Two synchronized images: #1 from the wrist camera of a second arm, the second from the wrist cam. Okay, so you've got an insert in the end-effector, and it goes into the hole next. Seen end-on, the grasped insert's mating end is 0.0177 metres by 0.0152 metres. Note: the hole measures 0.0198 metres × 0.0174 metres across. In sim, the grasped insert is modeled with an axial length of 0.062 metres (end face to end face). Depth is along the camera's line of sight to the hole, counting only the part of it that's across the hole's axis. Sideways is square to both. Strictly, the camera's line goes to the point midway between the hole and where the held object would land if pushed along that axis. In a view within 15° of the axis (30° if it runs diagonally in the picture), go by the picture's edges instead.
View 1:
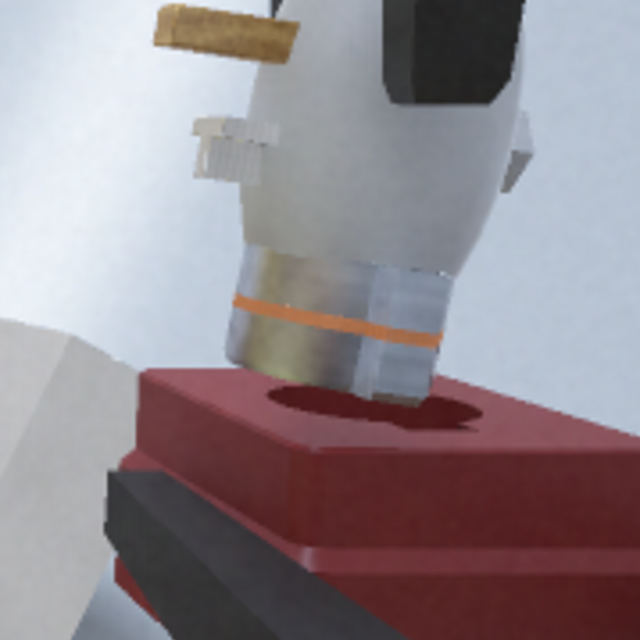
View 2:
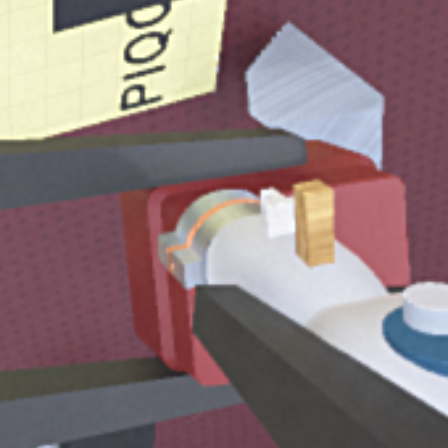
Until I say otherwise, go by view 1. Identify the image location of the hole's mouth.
x=371, y=403
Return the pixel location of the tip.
x=322, y=378
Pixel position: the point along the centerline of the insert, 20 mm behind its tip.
x=373, y=136
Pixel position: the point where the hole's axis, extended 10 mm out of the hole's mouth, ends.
x=377, y=295
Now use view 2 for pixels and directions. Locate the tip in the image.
x=221, y=233
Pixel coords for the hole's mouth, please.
x=299, y=283
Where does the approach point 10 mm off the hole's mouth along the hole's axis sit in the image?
x=335, y=305
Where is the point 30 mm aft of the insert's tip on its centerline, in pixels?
x=334, y=334
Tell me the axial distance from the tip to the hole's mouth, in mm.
4.9 mm
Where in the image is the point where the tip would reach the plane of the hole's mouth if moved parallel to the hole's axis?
x=207, y=225
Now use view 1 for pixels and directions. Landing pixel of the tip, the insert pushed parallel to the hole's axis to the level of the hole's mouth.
x=319, y=437
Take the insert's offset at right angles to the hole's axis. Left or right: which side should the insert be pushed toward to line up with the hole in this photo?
right
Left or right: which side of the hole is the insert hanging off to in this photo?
left
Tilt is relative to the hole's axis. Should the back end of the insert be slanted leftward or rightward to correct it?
It should be slanted leftward.
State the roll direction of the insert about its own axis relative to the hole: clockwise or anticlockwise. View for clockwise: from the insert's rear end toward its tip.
anticlockwise
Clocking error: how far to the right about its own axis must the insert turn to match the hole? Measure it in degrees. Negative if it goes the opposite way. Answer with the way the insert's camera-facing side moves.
-2
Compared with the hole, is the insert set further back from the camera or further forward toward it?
Further forward
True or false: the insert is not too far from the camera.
True
